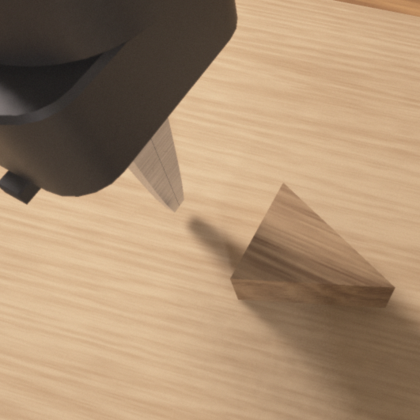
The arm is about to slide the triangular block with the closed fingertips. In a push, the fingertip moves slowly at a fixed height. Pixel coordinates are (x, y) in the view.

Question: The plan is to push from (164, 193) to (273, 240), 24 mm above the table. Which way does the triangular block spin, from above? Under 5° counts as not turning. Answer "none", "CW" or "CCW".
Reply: none
